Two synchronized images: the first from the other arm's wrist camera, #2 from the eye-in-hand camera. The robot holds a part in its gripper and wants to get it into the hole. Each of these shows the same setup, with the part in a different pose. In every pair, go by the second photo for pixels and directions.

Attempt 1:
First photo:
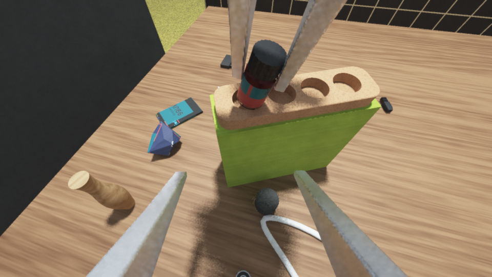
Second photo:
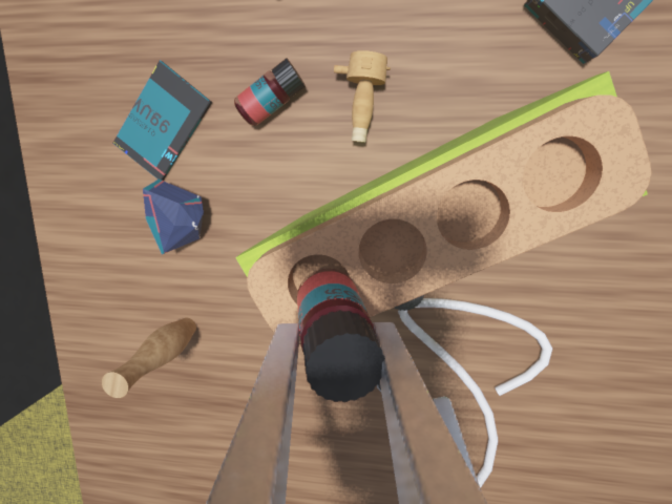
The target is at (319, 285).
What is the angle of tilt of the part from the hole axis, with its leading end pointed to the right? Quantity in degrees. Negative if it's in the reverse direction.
-13
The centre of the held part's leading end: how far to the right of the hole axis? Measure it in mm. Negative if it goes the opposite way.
3

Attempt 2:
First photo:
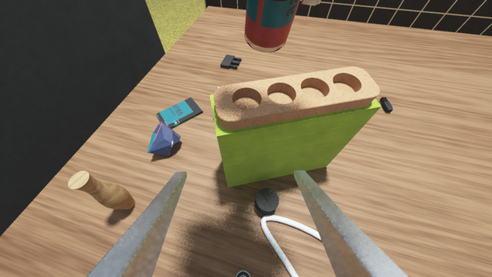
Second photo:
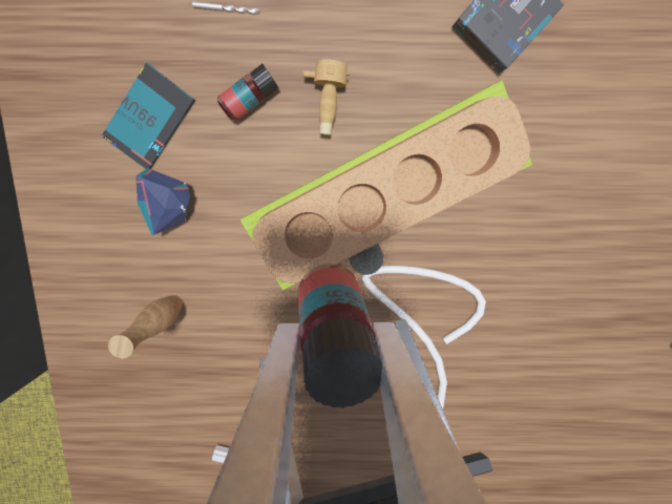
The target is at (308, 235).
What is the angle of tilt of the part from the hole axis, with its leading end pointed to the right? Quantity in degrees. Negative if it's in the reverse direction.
-5
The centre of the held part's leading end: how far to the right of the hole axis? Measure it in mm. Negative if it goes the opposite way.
9
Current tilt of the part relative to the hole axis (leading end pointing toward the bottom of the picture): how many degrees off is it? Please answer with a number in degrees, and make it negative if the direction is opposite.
-9

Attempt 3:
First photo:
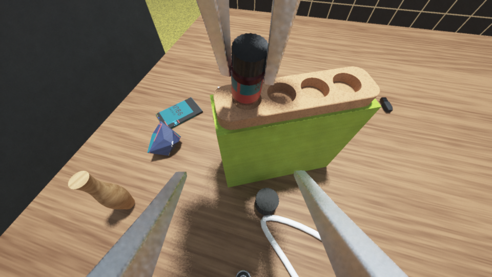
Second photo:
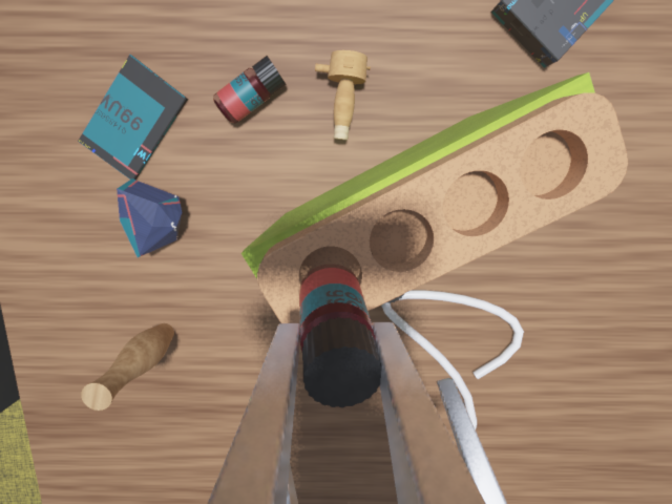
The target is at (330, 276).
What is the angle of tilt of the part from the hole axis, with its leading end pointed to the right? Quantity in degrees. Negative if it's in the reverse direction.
-4
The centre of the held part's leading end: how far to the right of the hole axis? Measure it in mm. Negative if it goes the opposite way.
-1
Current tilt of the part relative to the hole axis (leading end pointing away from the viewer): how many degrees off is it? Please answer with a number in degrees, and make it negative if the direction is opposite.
-9

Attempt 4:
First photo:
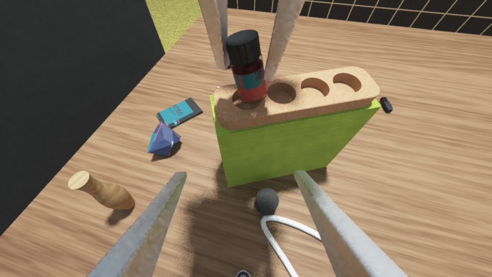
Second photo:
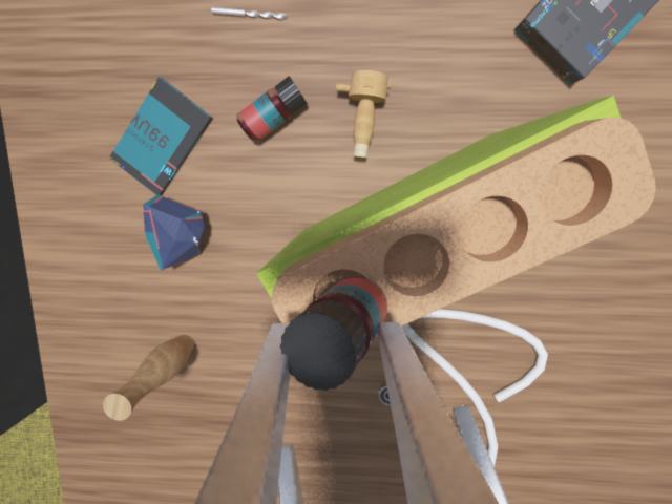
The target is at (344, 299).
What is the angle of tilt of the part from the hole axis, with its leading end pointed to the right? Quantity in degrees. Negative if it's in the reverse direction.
15
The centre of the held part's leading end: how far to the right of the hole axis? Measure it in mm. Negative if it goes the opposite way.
6
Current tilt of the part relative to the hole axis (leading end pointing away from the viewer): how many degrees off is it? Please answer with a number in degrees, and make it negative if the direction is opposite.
7

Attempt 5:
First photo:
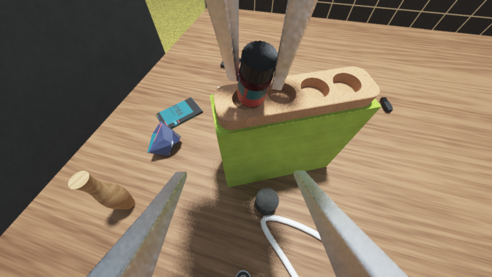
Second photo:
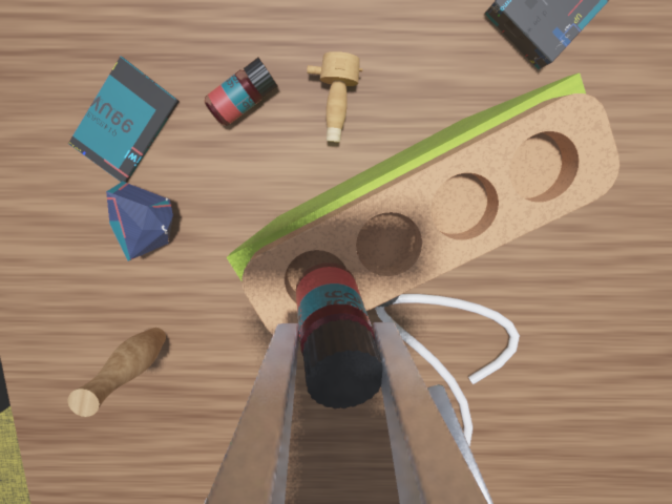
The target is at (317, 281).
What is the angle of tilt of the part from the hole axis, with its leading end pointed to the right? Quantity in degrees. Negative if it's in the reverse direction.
-7
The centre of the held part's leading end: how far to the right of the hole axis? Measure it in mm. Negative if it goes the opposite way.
3
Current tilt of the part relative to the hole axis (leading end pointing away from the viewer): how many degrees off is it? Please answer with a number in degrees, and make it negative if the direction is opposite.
-11
